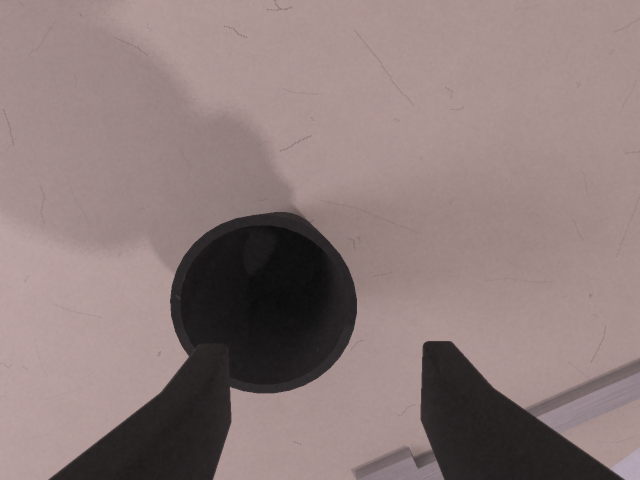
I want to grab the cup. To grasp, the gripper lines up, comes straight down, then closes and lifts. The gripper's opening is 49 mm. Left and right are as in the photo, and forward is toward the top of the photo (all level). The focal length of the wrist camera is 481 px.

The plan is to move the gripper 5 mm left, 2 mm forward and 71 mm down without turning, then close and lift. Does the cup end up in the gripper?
Yes.
